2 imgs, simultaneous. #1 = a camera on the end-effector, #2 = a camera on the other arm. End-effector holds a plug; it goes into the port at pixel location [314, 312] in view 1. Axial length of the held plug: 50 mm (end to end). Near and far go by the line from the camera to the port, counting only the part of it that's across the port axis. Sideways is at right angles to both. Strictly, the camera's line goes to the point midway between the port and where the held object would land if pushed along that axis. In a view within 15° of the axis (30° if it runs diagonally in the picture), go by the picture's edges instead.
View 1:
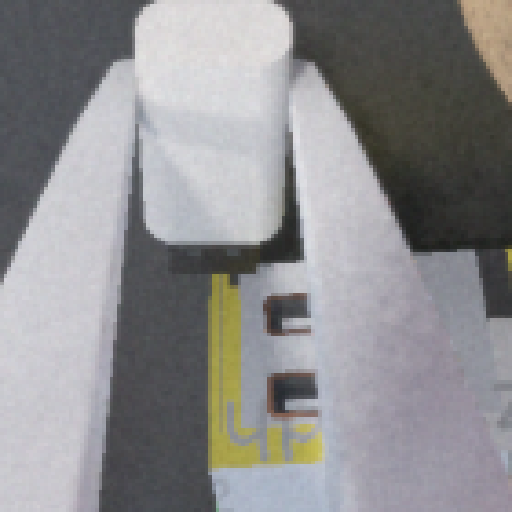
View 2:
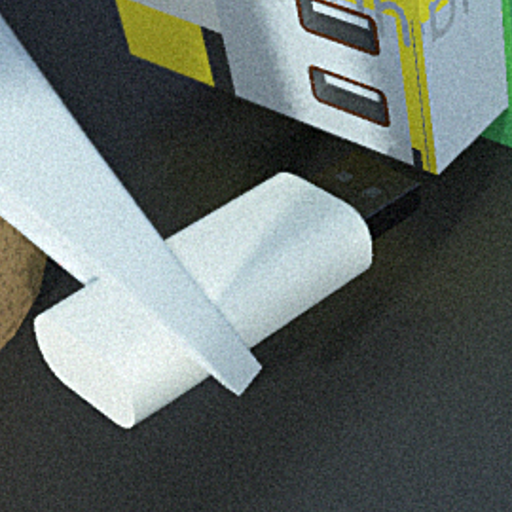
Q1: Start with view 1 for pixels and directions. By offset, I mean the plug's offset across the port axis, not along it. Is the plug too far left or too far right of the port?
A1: left

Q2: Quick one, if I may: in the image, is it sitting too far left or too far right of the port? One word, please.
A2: left

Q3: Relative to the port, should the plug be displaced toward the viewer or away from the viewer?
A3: Toward the viewer

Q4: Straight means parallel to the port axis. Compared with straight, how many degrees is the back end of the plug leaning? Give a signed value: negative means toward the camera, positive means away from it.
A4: -7°

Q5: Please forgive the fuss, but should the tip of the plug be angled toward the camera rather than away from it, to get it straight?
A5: Yes

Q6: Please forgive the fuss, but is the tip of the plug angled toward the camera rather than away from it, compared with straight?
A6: No

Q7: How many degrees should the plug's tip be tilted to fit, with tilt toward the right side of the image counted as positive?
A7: 6°
